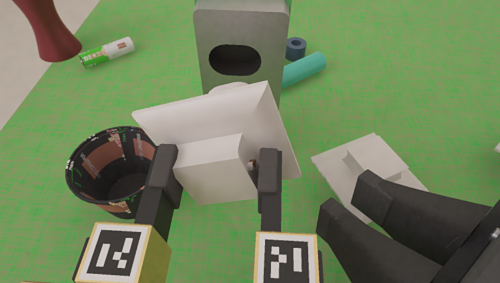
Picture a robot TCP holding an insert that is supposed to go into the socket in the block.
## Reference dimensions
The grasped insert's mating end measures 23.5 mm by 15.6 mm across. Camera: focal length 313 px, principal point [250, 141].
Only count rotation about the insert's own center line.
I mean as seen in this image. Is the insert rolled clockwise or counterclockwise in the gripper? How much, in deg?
counterclockwise, 18 deg
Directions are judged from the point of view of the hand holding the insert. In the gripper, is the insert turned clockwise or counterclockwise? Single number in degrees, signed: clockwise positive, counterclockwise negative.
-18
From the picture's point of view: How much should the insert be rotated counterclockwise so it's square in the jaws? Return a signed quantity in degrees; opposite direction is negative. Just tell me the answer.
-18
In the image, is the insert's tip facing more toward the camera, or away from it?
away
